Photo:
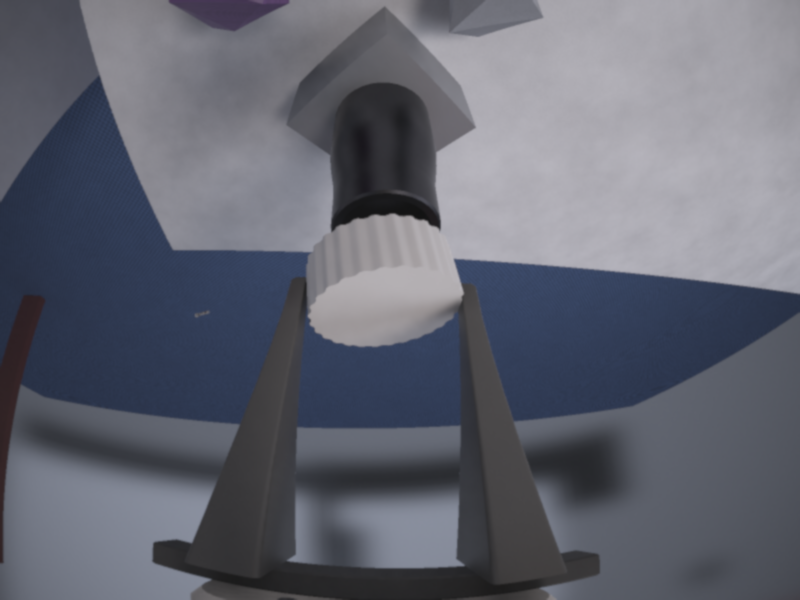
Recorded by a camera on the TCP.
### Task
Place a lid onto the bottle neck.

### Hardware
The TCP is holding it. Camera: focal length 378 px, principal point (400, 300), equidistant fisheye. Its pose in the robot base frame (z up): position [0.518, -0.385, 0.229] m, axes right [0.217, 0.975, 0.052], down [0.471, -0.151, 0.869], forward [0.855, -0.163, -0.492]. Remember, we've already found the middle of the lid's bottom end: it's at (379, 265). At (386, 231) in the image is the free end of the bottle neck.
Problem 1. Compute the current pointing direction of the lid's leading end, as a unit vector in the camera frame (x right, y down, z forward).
[-0.16, -0.85, 0.51]

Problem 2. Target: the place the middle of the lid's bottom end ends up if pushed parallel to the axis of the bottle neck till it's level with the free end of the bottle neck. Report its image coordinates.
(378, 224)

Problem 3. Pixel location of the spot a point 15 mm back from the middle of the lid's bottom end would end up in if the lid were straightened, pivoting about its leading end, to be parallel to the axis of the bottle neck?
(380, 308)

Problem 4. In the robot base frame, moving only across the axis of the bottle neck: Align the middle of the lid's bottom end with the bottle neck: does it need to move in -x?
No

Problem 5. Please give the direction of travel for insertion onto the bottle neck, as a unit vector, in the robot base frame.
[0.00, 0.00, -1.00]

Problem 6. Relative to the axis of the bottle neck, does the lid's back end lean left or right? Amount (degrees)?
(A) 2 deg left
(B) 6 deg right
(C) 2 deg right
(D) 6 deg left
B

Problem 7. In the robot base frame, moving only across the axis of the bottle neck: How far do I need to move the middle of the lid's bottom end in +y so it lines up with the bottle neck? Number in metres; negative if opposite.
+0.002

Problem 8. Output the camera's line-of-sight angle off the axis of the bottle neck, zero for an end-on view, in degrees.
50 deg

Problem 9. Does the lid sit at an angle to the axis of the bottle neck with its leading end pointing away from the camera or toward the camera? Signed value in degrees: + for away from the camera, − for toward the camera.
+1

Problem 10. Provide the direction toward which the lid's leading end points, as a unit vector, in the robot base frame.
[0.00, -0.11, -0.99]

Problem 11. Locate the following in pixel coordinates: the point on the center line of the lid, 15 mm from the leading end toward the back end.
(386, 307)

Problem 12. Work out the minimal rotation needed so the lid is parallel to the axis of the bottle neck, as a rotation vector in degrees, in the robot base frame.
[6, 0, 0]

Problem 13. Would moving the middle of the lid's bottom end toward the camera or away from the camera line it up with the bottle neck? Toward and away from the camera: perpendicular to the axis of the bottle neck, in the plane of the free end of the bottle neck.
Away
